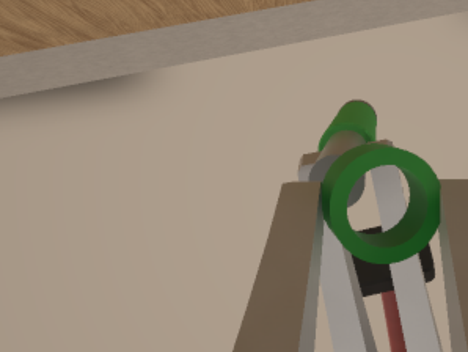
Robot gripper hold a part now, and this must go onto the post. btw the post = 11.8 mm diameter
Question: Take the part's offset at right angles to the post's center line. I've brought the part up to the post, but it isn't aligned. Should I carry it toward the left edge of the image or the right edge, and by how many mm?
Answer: The left edge, 7.7 mm

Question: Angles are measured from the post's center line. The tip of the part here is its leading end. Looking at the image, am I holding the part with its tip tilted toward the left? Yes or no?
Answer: Yes

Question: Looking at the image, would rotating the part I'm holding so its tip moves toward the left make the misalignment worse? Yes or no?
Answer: Yes

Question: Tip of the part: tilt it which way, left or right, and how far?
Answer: 15° to the right

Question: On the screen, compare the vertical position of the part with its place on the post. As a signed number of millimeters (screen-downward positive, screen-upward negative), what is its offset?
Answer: +1.0 mm

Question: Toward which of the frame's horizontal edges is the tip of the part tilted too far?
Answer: Toward the bottom edge

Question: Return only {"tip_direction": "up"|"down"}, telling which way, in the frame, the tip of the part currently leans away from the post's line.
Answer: {"tip_direction": "down"}
